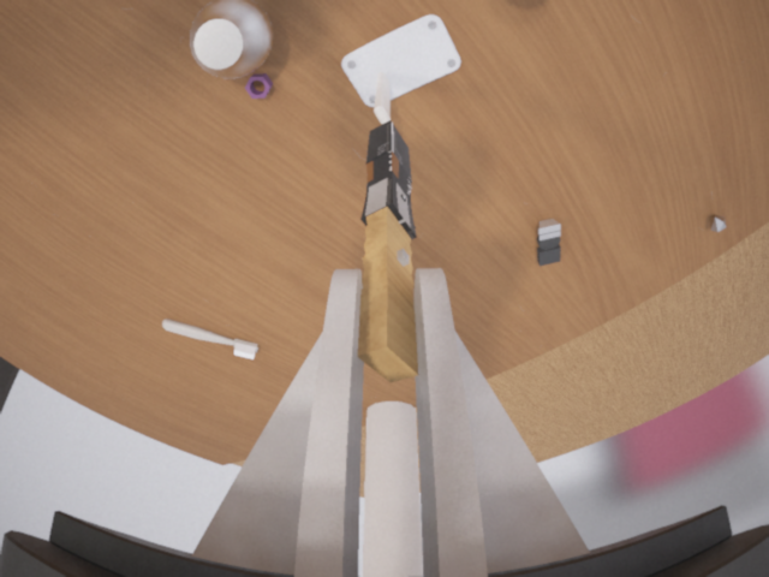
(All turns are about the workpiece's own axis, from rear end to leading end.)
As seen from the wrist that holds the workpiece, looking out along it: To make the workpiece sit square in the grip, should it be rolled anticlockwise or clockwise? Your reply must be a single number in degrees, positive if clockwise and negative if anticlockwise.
+31

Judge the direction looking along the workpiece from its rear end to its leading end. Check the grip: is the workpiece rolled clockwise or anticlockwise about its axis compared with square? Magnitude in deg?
31° anticlockwise
